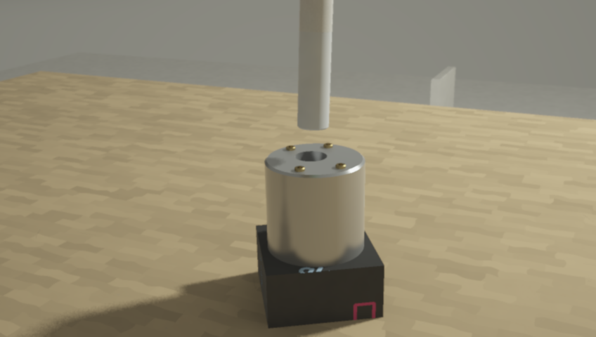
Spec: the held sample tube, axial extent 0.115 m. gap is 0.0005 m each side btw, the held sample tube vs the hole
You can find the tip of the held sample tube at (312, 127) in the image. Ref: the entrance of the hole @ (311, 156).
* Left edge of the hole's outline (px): (294, 156)
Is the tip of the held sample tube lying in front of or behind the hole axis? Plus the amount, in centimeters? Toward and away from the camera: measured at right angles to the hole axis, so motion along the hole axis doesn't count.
0.0 cm
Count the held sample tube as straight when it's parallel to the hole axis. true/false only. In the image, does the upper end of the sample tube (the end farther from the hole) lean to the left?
false
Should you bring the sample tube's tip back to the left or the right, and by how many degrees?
The right, 2°
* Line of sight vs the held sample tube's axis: 78°
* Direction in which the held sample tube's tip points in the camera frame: [-0.02, 0.96, 0.26]
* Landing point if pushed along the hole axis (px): (313, 156)
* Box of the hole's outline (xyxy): [294, 151, 327, 161]
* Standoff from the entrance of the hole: 1.8 cm
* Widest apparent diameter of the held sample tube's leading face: 28 px
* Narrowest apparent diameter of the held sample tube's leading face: 6 px
